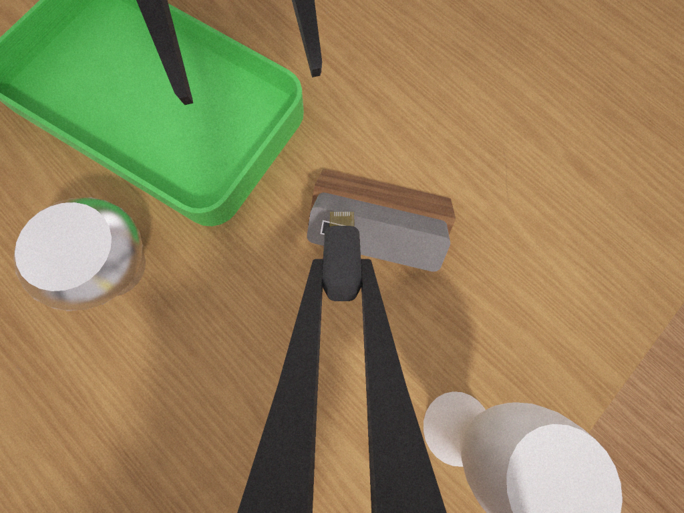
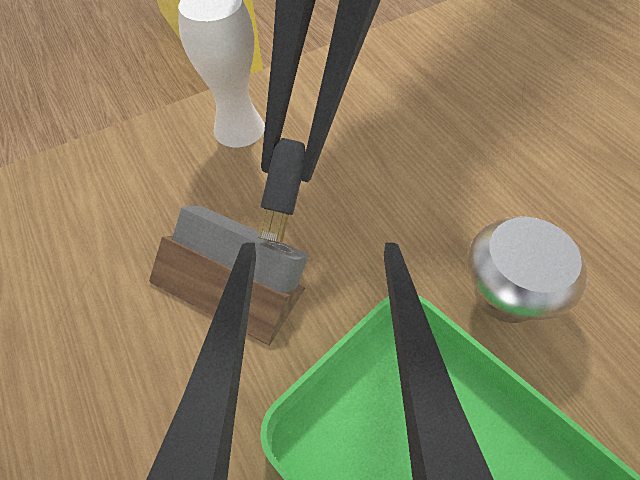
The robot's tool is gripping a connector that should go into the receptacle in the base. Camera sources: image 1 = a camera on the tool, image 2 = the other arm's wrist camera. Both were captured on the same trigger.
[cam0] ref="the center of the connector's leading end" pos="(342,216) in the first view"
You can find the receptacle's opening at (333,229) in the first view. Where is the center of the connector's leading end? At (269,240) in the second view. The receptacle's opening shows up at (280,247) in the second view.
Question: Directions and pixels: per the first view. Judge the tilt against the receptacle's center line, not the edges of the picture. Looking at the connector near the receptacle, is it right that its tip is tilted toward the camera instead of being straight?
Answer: Yes

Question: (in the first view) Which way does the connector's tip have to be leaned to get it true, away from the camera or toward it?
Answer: Away

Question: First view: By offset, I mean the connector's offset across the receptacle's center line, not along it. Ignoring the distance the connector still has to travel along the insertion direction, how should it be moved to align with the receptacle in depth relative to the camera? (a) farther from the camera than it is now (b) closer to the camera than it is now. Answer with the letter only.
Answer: a

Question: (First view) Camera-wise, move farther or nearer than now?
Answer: Farther

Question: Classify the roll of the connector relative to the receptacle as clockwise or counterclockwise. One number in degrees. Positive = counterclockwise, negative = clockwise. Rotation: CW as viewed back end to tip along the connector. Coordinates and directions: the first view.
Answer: 10

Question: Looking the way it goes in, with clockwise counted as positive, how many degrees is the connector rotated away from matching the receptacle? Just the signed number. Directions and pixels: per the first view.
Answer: -10
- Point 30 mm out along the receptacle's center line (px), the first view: (323,261)
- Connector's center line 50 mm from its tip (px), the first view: (342,292)
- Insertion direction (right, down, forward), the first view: [0.14, -0.54, 0.83]
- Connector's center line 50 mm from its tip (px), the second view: (292,143)
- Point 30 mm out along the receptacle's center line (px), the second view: (299,193)
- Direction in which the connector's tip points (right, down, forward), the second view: [-0.23, 0.97, 0.02]
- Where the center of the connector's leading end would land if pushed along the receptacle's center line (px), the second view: (267,247)
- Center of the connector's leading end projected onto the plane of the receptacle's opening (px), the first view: (343,213)
